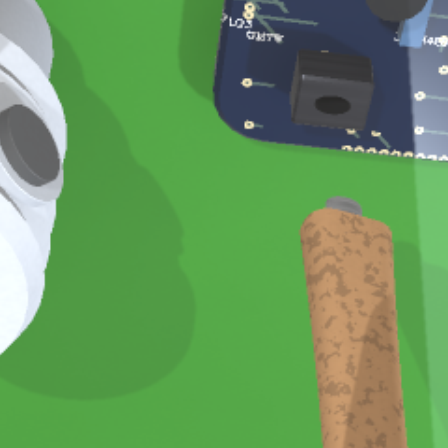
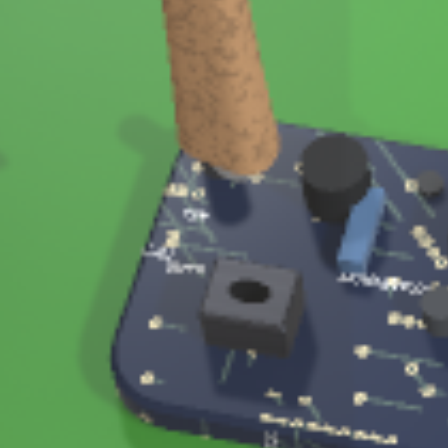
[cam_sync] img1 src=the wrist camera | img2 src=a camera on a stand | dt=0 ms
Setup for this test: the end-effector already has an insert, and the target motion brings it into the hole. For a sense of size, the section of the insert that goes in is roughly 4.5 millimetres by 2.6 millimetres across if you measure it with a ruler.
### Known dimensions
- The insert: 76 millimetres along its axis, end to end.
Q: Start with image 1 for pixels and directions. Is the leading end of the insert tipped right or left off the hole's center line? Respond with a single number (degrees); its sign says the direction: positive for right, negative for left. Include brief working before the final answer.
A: Leading end at (343, 205)
30 mm back along its center line: (361, 402)
If it were straight, that would be at (359, 402)
The difference has a component of 2.0 px right
At about 9.97 px/mm, that's 2.0 / 9.97 = 0.2 mm
Its back end leans asin(0.2 / 30) = 0° that way
Final answer: 0
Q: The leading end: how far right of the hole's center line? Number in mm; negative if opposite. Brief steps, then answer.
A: Leading end at (343, 205), hole at (332, 105)
Gap along the axis ≈ 21.3 mm
Pushed straight in, it lands at (334, 95)
Its miss has a component of 2.9 px right
Scale that way ≈ 7.76 px/mm
Offset = 2.9 / 7.76 = 0.4 mm
Final answer: +0.4
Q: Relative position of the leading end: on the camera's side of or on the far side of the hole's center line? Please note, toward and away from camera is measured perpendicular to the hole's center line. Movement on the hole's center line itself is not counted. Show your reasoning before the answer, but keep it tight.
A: Image 1: leading end at (343, 205), hole at (332, 105)
Image 2: leading end at (233, 169), hole at (249, 291)
Let g be the gap along the axis, d the offset away from image 1's camera, and s the offset to the right in image 1
s ≈ 0.4 mm
In image 1 it looks 11.7 mm out along the axis: 0.6 g + 0.8 d = 11.7
In image 2 it looks 12.7 mm out along the axis: 0.54 g - 0.83 d - 0.16 s = 12.7
Solving: g = 21.4 mm, d = -1.4 mm
Final answer: camera's side
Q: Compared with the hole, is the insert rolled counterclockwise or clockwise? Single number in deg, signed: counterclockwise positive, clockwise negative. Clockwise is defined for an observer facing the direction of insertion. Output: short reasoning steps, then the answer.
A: Across its leading end, its midline runs from (326, 200) to (360, 209)
Matched to the hole, that would run from (325, 203) to (361, 206)
So it's rolled about 13° clockwise
Final answer: -13
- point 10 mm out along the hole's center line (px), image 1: (336, 154)
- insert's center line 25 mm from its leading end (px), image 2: (209, 24)
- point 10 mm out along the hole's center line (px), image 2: (240, 241)
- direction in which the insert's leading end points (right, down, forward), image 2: [0.02, 0.59, 0.80]
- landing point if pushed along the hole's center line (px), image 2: (253, 280)
